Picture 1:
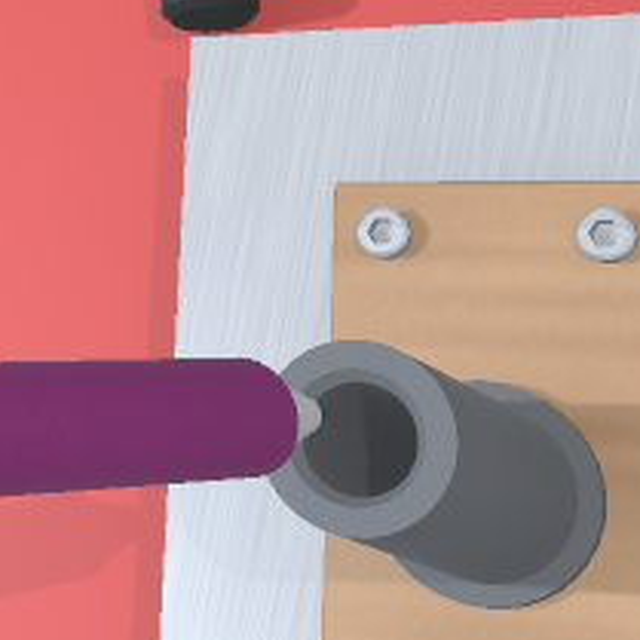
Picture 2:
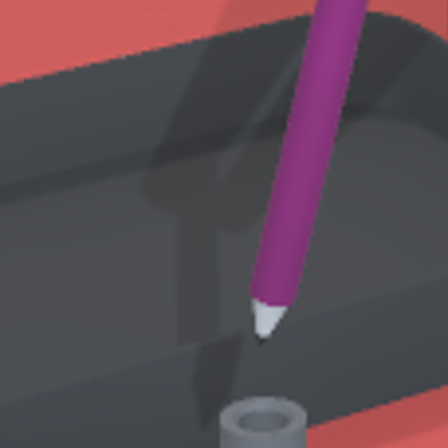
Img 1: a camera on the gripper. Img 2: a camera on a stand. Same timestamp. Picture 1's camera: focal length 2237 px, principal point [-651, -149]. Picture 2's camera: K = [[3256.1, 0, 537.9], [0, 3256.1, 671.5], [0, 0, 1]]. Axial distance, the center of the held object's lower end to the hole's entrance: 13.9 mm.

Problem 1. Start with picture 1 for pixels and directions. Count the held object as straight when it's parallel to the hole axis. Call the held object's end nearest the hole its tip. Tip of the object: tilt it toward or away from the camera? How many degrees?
Away, 3°
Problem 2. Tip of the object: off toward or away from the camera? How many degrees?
Toward, 3°
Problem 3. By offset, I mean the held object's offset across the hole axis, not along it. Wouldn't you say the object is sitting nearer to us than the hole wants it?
Yes
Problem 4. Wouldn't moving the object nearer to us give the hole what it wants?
No
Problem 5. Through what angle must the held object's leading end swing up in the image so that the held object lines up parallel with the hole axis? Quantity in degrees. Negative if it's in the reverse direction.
-14
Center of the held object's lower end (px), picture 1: [324, 413]
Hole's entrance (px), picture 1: [354, 437]
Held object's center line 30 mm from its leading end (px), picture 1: [98, 424]
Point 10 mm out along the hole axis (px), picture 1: [305, 415]
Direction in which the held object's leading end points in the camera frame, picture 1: [0.80, 0.12, 0.59]
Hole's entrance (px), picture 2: [263, 417]
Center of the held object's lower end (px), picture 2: [260, 344]
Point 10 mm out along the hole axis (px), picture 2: [261, 370]
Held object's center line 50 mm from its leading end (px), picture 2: [315, 114]
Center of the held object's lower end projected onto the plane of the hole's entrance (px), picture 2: [262, 409]
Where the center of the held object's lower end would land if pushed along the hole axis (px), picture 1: [393, 443]
